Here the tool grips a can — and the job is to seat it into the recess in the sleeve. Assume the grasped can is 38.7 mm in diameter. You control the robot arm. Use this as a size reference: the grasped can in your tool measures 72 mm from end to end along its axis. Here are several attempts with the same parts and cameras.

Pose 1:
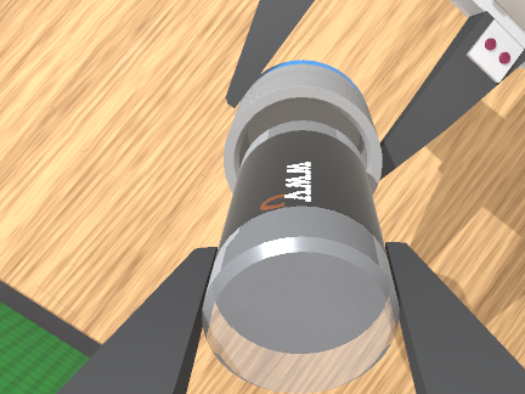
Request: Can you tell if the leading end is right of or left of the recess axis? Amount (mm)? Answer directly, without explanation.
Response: 0.0 mm
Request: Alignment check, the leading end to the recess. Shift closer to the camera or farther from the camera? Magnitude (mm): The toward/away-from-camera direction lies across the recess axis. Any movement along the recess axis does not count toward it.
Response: 0.0 mm
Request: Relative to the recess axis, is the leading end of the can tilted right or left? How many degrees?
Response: 0°
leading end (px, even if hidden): (304, 178)
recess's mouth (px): (304, 164)
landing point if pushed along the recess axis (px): (304, 164)
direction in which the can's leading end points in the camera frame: [-0.11, -0.47, 0.88]

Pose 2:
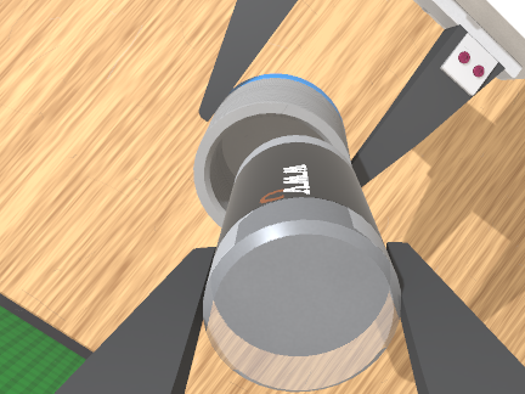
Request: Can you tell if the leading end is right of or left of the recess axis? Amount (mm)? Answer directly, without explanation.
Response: 7.5 mm right
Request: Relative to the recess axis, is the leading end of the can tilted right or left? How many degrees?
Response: 2° left
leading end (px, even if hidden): (297, 194)
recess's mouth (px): (274, 179)
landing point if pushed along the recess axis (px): (297, 179)
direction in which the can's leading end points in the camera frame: [-0.15, -0.37, 0.92]

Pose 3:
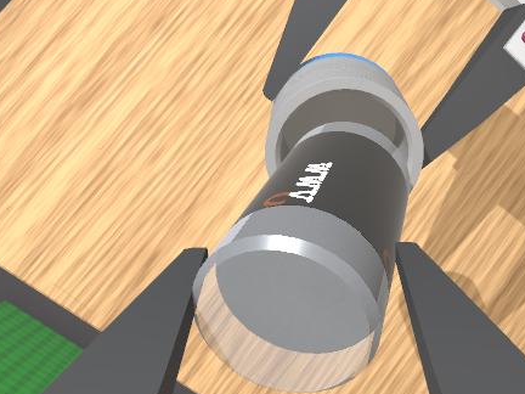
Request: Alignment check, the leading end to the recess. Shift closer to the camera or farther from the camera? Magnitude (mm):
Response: 3.1 mm closer
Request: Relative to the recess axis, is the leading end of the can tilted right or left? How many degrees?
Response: 14° right
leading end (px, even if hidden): (348, 179)
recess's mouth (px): (345, 157)
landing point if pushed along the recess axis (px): (346, 166)
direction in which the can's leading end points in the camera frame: [0.14, -0.46, 0.88]

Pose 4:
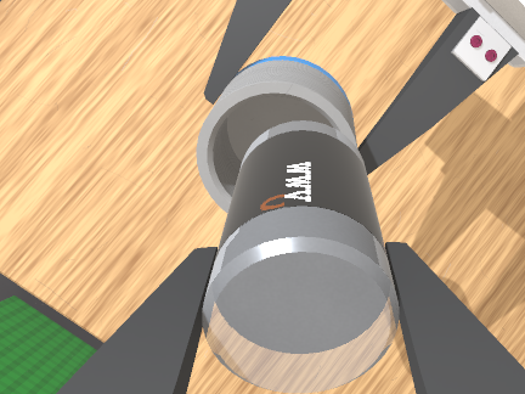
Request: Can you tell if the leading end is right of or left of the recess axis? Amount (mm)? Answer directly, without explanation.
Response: 8.6 mm right
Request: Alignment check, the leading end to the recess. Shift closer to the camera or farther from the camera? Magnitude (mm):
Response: 0.2 mm closer
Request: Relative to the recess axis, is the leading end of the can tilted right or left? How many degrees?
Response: 2° left
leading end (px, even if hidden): (304, 178)
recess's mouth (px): (278, 162)
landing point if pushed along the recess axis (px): (305, 166)
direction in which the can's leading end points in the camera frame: [-0.11, -0.47, 0.88]

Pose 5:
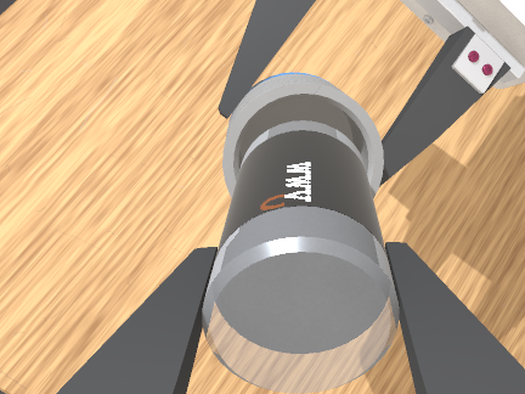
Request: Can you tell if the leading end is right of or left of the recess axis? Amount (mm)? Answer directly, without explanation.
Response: 2.0 mm left
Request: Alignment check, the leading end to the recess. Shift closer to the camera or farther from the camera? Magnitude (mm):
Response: 1.9 mm closer
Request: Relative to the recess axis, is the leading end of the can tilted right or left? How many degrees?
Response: 8° right
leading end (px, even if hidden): (304, 178)
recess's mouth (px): (305, 164)
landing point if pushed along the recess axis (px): (301, 172)
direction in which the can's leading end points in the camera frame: [-0.11, -0.47, 0.88]
